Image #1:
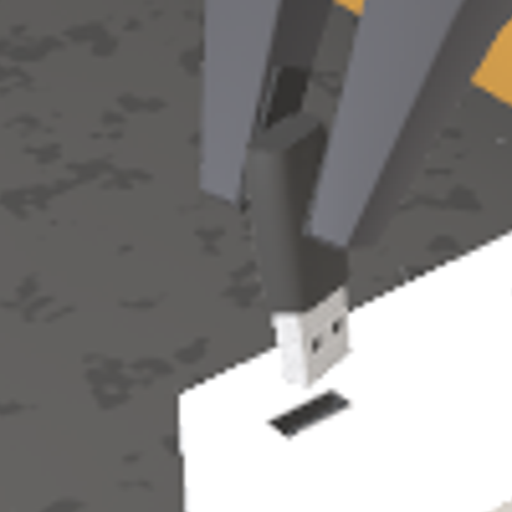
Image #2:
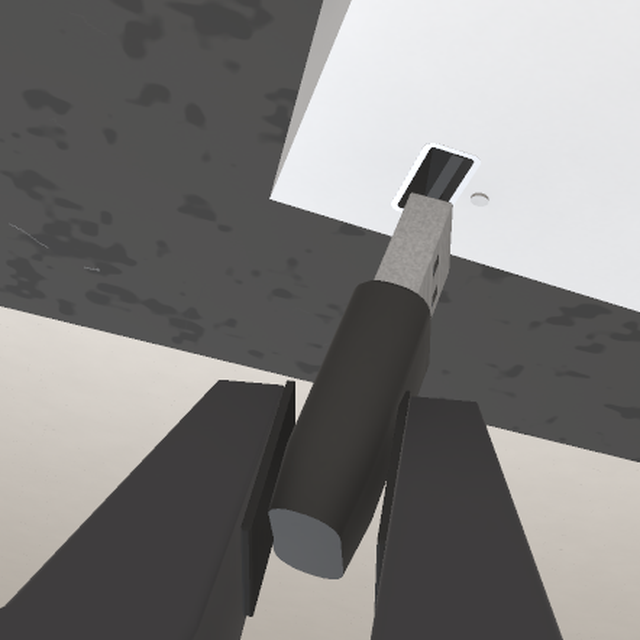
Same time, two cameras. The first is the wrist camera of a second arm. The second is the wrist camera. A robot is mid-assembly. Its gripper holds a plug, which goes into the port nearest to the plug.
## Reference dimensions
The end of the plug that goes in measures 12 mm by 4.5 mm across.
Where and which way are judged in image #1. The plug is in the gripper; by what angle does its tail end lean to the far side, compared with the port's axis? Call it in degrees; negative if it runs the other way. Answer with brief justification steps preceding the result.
Tip at [318, 368]
30 mm back along its center line: [290, 171]
If it were straight, that would be at [314, 185]
The difference has a component of 17.0 px to the far side
At about 3.98 px/mm, that's 17.0 / 3.98 = 4.3 mm
Its tail end leans asin(4.3 / 30) = 8° that way, so its tip points to the near side
Answer: 8
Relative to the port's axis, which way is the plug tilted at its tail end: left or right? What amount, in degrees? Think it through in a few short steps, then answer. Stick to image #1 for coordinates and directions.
Tip at [318, 368]
30 mm back along its center line: [290, 171]
If it were straight, that would be at [314, 185]
The difference has a component of 23.5 px left
At about 7.38 px/mm, that's 23.5 / 7.38 = 3.2 mm
Its tail end leans asin(3.2 / 30) = 6° that way, so its tip points right
Answer: left, 6 degrees
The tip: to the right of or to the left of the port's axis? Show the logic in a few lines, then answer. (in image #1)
Tip at [318, 368], port at [310, 413]
Gap along the axis ≈ 7.3 mm
Pushed straight in, it lands at [319, 409]
Its miss has a component of 9.2 px right
Scale that way ≈ 6.77 px/mm
Offset = 9.2 / 6.77 = 1.4 mm
Answer: right
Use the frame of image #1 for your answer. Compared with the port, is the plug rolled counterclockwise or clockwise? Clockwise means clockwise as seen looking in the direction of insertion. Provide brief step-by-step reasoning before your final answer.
Across its tip, its midline runs from [305, 365] to [331, 371]
Matched to the port, that would run from [308, 363] to [328, 373]
So it's rolled about 18° counterclockwise
Answer: counterclockwise
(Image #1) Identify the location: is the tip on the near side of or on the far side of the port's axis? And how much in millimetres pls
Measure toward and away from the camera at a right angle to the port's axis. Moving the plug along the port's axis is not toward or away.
far side, 1.0 mm
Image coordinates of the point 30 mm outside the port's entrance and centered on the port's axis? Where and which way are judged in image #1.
[305, 236]
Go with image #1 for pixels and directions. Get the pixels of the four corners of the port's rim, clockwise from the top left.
[266, 422], [332, 389], [353, 404], [287, 438]
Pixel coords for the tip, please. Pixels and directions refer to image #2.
[430, 232]
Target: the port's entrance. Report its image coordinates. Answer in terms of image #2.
[434, 183]
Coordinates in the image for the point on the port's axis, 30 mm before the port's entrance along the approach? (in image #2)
[390, 439]
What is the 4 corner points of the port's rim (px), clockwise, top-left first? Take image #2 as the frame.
[431, 145], [475, 159], [437, 219], [396, 206]
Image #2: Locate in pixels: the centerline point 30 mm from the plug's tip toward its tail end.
[328, 488]
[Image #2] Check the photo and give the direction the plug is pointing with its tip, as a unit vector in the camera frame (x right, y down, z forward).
[0.32, -0.73, 0.61]
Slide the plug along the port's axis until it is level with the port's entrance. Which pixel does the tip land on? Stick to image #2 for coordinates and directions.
[440, 176]
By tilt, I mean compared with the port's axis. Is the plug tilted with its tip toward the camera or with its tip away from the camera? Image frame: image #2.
It's tilted 3° with its tip away from the camera.
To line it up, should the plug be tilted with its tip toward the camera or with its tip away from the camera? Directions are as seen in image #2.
Tilt it 3° with its tip toward the camera.
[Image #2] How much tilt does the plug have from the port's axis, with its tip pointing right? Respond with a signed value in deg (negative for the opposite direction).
10
